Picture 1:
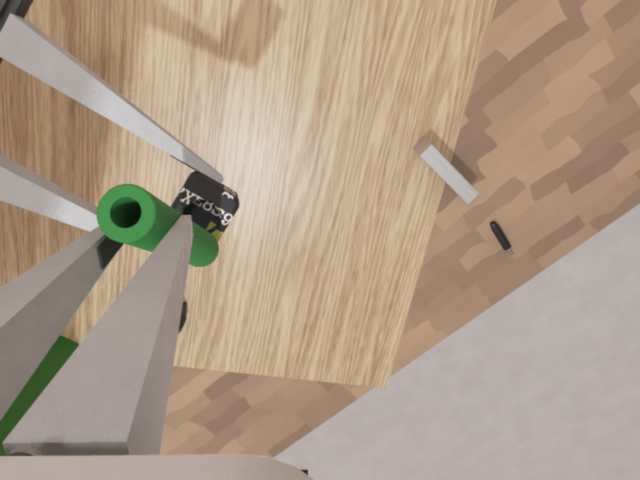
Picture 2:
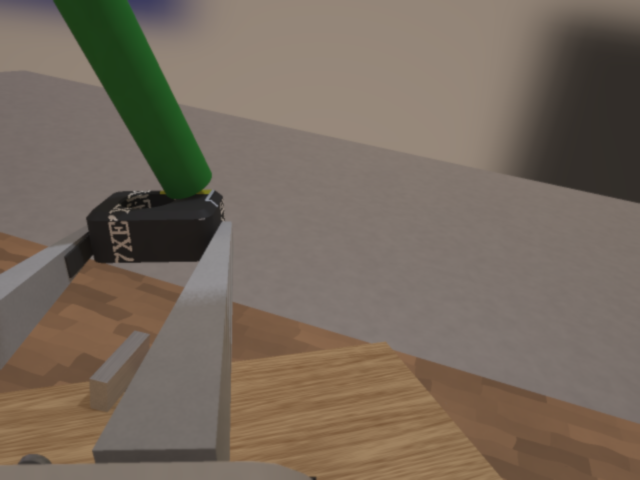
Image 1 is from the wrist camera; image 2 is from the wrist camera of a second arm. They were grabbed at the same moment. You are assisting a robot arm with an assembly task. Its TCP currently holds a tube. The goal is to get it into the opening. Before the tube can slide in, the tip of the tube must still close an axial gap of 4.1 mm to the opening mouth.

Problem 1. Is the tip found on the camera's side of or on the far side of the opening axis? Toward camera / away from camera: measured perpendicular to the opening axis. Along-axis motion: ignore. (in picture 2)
Far side

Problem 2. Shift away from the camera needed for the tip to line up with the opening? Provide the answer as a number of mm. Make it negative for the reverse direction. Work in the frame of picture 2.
-3

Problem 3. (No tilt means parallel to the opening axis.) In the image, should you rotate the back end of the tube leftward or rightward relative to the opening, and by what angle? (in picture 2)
Rightward, 19°

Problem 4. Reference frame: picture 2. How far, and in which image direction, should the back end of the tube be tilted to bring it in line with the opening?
19° to the right

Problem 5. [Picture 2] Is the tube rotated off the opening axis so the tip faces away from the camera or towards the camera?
Away

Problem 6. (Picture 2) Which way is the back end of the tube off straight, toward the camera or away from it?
Toward the camera, by 16°.
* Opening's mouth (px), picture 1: (201, 218)
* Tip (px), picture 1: (200, 248)
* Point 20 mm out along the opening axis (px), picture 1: (200, 227)
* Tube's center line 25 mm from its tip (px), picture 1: (188, 243)
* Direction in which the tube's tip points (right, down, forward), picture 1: [-0.01, 0.12, 0.99]
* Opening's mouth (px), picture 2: (148, 199)
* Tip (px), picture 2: (188, 182)
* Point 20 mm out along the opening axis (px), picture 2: (140, 144)
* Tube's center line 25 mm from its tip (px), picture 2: (158, 125)
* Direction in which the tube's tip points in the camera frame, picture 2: [0.25, 0.71, 0.66]
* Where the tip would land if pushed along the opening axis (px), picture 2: (189, 193)
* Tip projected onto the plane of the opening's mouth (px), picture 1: (201, 246)

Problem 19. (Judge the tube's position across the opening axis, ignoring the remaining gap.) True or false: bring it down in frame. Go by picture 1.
False

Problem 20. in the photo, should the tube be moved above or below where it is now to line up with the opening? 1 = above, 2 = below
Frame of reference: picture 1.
1
